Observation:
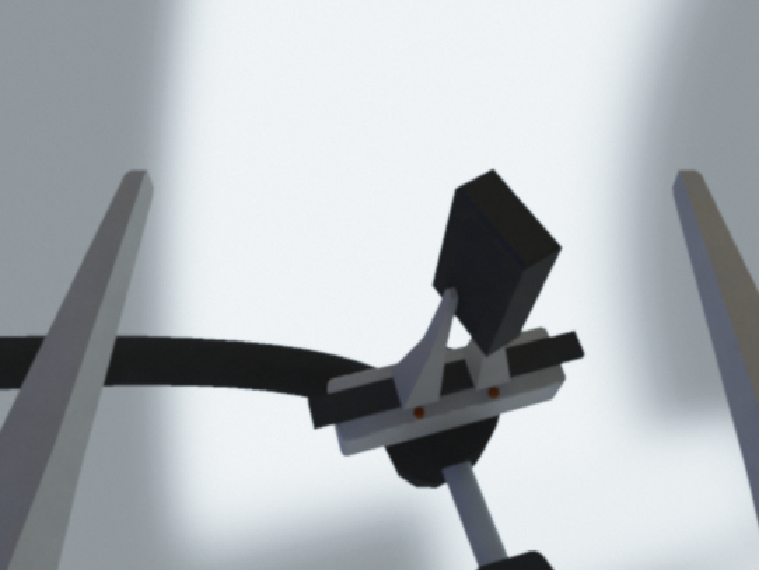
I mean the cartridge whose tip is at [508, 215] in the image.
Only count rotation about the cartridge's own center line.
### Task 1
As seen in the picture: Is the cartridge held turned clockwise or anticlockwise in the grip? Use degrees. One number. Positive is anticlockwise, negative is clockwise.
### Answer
+18

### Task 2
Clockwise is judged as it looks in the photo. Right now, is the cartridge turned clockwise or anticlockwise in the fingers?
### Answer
anticlockwise

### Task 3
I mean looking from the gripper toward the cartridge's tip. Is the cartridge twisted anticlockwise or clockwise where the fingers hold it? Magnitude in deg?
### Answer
clockwise, 18°
